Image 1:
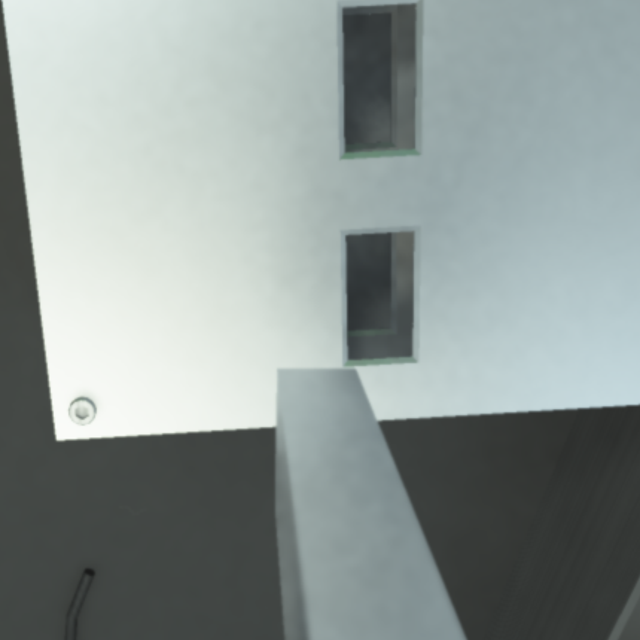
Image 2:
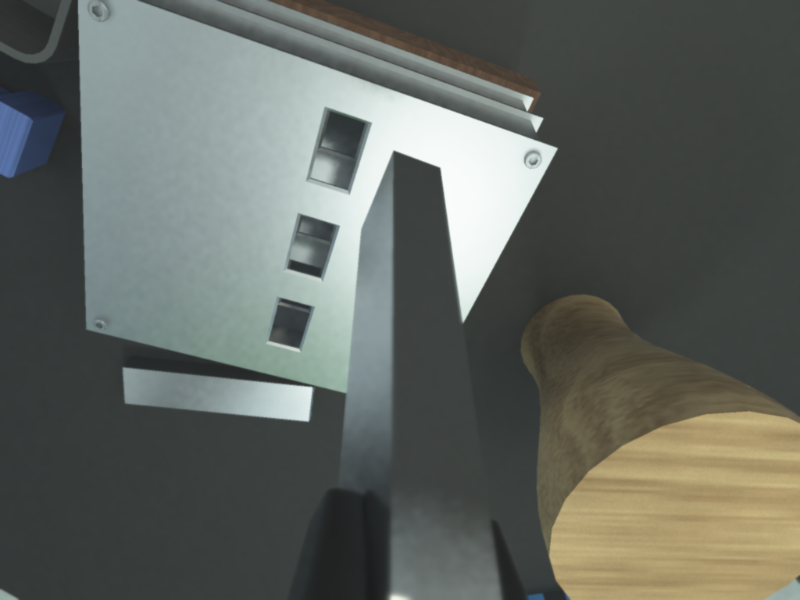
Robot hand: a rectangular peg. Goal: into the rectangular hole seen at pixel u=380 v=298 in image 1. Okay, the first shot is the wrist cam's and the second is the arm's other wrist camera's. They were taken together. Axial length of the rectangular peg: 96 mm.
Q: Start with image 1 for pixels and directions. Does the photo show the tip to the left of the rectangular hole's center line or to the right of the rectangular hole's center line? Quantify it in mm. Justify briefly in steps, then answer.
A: Tip at (314, 438), rectangular hole at (380, 298)
Gap along the axis ≈ 40.4 mm
Pushed straight in, it lands at (292, 371)
Its miss has a component of 86.3 px to the left
Scale that way ≈ 5.42 px/mm
Offset = 86.3 / 5.42 = 15.9 mm
So: Left, 15.9 mm
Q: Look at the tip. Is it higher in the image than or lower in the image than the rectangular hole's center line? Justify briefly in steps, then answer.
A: Tip at (314, 438), rectangular hole at (380, 298)
Gap along the axis ≈ 40.4 mm
Pushed straight in, it lands at (292, 371)
Its miss has a component of 72.6 px toward the bottom of the picture
Scale that way ≈ 5.39 px/mm
Offset = 72.6 / 5.39 = 13.5 mm
So: Lower
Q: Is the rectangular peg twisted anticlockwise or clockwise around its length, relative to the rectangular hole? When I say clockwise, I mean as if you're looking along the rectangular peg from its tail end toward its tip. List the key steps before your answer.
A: Across its tip, its midline runs from (281, 438) to (346, 438)
Matched to the rectangular hole, that would run from (281, 440) to (346, 437)
So it's rolled about 3° clockwise
So: Clockwise
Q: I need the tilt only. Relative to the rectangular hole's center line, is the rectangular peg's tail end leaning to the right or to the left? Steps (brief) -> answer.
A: Tip at (314, 438)
50 mm back along its center line: (343, 582)
If it were straight, that would be at (361, 583)
The difference has a component of 18.3 px to the left
At about 9.33 px/mm, that's 18.3 / 9.33 = 2.0 mm
Its tail end leans asin(2.0 / 50) = 2° that way, so its tip points to the right
So: Left
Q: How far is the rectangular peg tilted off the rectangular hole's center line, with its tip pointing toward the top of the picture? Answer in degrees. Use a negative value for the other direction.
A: 0
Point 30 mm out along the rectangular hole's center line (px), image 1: (411, 334)
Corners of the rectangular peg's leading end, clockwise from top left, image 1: (282, 372), (349, 372), (344, 502), (280, 502)
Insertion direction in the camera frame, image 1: [-0.04, -0.38, 0.93]
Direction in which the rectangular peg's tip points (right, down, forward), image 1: [0.00, -0.37, 0.93]
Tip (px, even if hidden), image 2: (399, 197)
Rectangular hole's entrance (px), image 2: (337, 153)
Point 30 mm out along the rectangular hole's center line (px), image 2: (324, 200)
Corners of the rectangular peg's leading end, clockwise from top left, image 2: (395, 152), (435, 167), (402, 237), (365, 225)
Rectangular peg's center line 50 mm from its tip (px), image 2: (401, 344)
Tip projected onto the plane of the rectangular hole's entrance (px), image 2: (403, 132)
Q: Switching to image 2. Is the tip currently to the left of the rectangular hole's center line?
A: No
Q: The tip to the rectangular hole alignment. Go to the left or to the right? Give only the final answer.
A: Left
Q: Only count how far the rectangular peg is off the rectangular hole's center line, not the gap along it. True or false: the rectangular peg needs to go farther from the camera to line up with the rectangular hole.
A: True
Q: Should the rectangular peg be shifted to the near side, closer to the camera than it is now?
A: No
